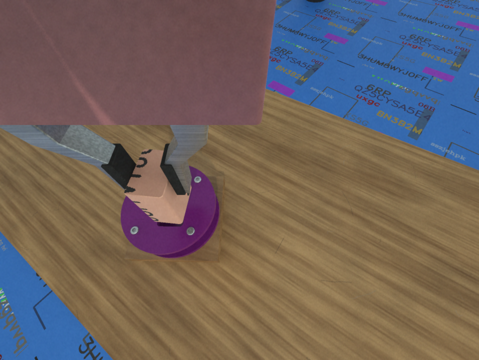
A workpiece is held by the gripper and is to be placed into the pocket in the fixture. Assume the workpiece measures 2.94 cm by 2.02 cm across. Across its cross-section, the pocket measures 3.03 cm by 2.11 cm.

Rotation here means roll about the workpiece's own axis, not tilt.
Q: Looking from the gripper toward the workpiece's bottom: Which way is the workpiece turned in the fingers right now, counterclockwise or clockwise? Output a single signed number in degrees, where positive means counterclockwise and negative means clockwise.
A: -6
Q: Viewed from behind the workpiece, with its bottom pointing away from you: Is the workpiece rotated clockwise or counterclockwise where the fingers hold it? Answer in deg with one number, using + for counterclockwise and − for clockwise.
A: -6
